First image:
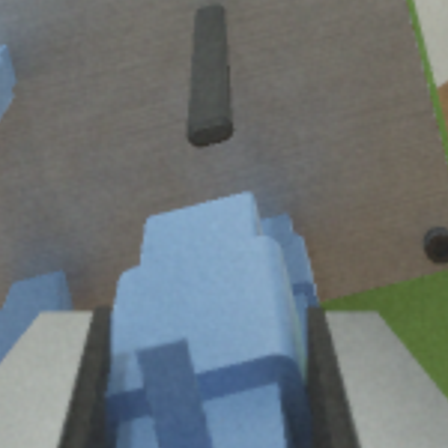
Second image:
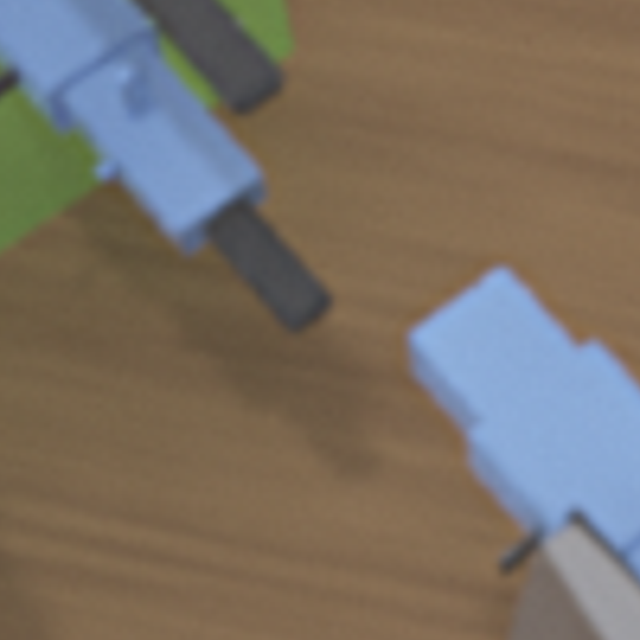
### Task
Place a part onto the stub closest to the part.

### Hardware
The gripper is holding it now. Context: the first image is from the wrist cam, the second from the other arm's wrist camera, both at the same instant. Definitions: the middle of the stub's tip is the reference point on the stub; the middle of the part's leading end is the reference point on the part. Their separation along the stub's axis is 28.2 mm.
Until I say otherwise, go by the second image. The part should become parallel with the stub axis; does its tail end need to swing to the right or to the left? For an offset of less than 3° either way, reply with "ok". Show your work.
Leading end at (457, 319)
20 mm back along its center line: (603, 483)
If it were straight, that would be at (603, 483)
The difference has a component of 0.2 px to the left
At about 11.75 px/mm, that's 0.2 / 11.75 = 0.0 mm
Its tail end leans asin(0.0 / 20) = 0° that way
Answer: ok
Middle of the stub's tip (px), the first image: (210, 134)
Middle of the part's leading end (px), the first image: (208, 243)
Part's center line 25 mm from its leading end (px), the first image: (208, 421)
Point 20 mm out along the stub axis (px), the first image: (210, 204)
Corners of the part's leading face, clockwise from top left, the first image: (144, 216), (252, 189), (272, 269), (165, 297)
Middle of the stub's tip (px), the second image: (263, 98)
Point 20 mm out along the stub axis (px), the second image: (401, 252)
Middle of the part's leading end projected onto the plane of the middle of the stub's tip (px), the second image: (262, 99)
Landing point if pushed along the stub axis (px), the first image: (208, 134)
